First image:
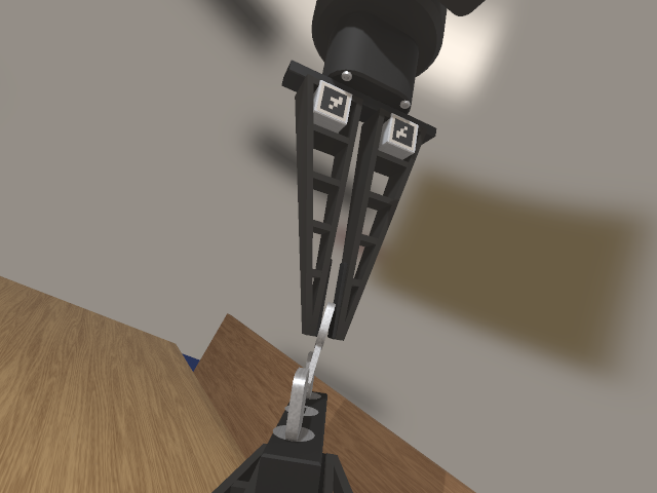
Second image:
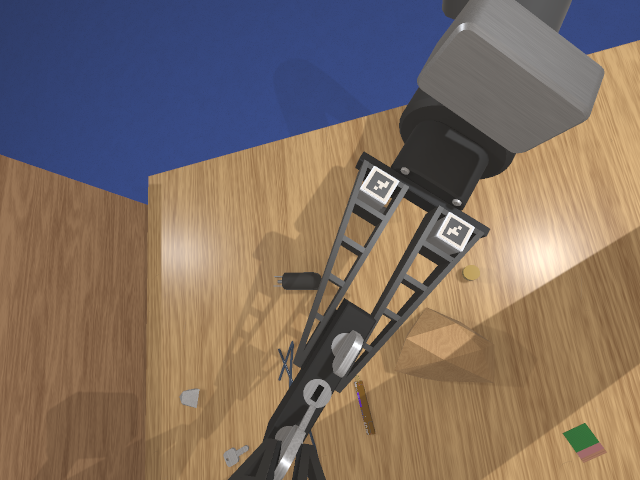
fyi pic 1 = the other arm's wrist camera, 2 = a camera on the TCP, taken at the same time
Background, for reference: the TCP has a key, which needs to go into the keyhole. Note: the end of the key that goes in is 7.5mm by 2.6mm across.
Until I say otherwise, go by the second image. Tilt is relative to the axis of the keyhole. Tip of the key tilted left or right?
Right
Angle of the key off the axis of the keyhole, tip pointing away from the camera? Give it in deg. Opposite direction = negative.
-15
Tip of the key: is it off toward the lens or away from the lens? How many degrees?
Toward the lens, 15°
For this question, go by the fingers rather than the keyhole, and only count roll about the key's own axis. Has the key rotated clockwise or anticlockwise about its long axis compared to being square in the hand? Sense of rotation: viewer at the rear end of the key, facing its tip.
clockwise
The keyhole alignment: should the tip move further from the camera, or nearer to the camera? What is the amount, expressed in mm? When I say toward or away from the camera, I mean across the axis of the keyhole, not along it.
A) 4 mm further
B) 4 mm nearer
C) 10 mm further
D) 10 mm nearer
B
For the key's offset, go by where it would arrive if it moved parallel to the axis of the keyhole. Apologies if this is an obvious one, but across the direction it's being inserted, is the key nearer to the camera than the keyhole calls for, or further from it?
further
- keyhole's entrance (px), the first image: (301, 410)
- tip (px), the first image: (304, 391)
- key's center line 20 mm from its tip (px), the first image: (318, 346)
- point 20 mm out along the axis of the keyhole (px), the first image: (309, 358)
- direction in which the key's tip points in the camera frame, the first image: [-0.28, 0.79, -0.55]
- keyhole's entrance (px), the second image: (317, 393)
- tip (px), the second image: (312, 407)
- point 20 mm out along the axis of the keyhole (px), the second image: (317, 412)
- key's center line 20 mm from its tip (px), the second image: (295, 440)
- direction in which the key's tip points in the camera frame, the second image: [0.32, -0.18, 0.93]
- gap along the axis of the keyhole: 6 mm
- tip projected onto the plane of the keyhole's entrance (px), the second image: (312, 402)
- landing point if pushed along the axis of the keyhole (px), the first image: (302, 406)
